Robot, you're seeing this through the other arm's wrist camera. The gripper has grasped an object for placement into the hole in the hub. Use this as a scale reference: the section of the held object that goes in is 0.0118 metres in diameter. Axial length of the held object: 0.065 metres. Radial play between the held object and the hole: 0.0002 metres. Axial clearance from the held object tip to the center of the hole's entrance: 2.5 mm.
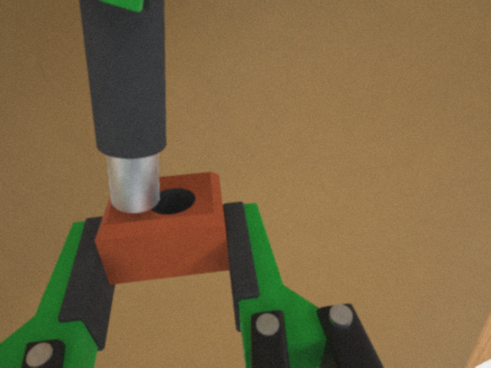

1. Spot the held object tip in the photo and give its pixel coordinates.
[135, 200]
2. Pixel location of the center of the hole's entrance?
[172, 200]
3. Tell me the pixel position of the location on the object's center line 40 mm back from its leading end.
[124, 32]
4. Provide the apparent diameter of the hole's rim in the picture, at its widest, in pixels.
47 px
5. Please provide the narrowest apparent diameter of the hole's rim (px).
26 px
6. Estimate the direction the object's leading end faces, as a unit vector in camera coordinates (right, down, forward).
[-0.10, 0.86, 0.51]
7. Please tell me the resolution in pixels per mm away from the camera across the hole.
2.1
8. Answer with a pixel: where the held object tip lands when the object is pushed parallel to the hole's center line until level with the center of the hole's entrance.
[137, 208]
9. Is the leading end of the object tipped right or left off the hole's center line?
Left
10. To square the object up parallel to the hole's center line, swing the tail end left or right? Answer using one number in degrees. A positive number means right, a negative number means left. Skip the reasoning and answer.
-8
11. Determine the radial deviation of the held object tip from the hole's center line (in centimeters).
0.9 cm
